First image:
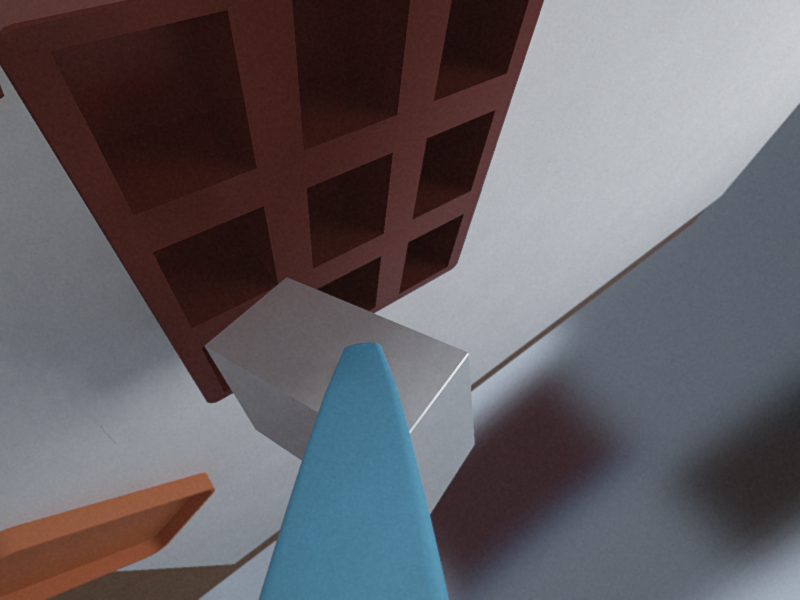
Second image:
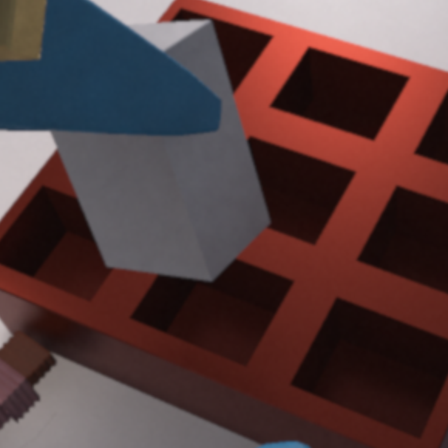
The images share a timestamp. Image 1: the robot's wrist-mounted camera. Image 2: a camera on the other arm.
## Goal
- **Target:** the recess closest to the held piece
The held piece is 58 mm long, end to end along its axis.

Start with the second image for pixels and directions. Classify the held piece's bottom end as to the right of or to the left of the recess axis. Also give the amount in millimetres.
left, 2 mm
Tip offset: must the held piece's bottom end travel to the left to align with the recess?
no
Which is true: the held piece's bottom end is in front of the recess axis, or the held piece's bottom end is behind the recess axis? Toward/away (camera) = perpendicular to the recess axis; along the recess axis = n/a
in front
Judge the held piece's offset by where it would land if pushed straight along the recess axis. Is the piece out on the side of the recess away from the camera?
No
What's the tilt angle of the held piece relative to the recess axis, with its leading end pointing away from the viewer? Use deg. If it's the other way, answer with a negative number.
-26.9
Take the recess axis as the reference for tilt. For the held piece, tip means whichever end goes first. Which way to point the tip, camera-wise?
Away from the camera.
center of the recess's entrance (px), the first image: (225, 271)
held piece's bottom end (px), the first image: (269, 355)
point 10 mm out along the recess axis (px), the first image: (239, 293)
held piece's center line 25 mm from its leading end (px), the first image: (333, 390)
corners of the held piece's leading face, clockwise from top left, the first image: (203, 345), (286, 276), (319, 363), (254, 429)
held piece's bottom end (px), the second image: (189, 245)
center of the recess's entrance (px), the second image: (212, 299)
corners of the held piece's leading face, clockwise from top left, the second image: (107, 267), (169, 214), (270, 223), (212, 282)
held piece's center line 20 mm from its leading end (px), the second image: (166, 182)
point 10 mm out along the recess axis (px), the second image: (207, 282)
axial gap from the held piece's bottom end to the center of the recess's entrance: 34 mm
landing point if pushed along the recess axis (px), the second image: (209, 306)
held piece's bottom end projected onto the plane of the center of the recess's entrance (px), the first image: (217, 275)
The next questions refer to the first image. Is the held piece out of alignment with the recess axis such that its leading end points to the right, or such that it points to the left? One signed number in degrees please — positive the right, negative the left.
-20.7
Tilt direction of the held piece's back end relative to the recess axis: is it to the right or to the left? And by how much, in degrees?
right, 20.7°
